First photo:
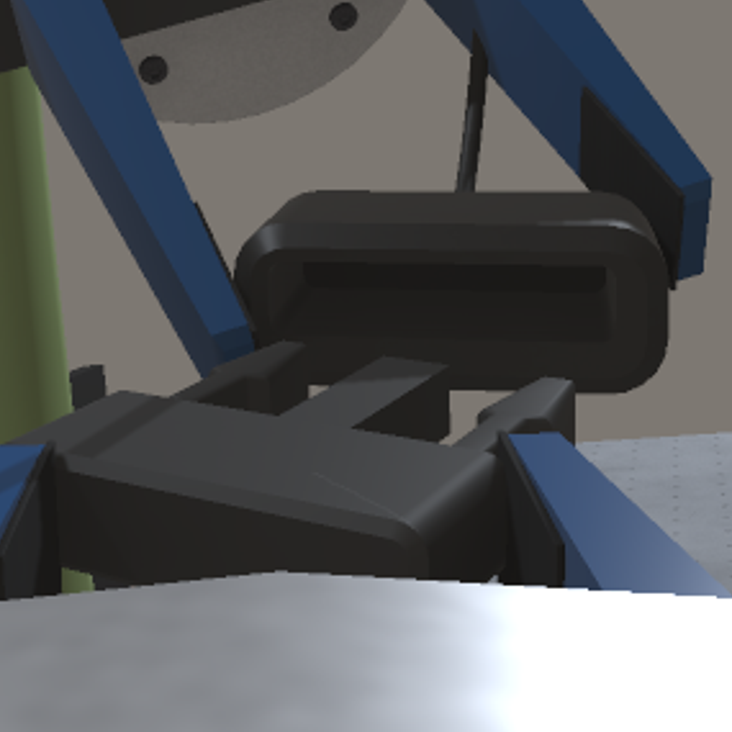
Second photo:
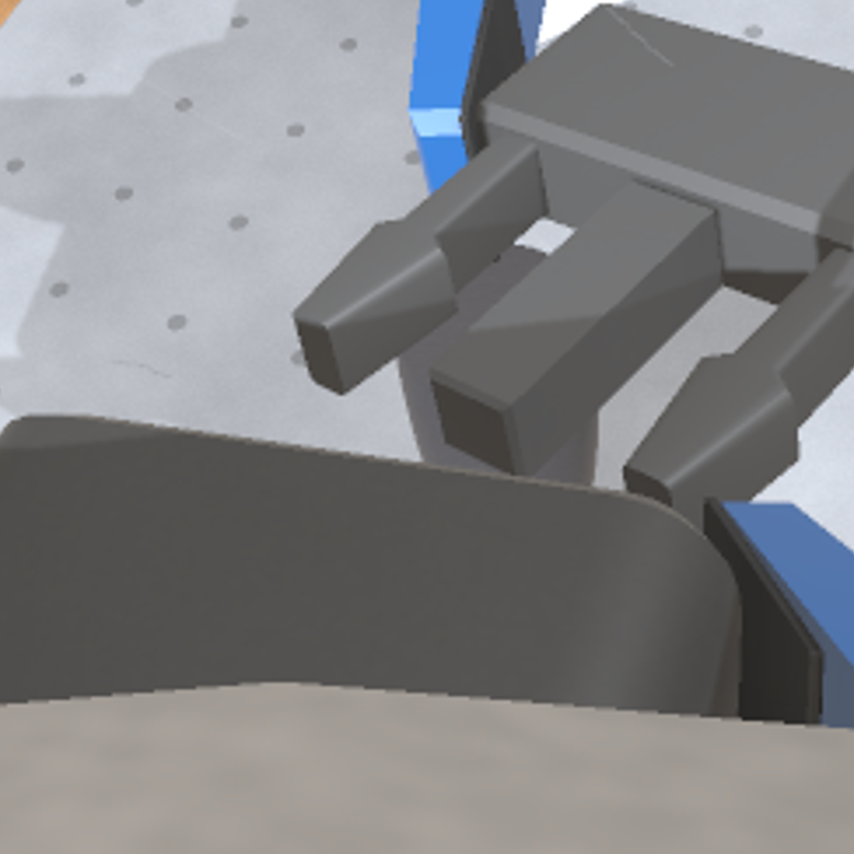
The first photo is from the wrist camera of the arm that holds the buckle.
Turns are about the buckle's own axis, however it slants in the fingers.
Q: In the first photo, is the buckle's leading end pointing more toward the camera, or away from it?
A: away
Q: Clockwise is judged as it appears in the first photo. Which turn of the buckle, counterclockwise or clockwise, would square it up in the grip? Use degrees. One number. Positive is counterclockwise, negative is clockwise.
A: -1
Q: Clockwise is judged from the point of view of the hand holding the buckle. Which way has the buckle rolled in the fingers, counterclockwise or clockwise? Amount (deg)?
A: counterclockwise, 1°
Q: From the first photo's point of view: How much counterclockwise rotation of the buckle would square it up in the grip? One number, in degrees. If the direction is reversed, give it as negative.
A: -1
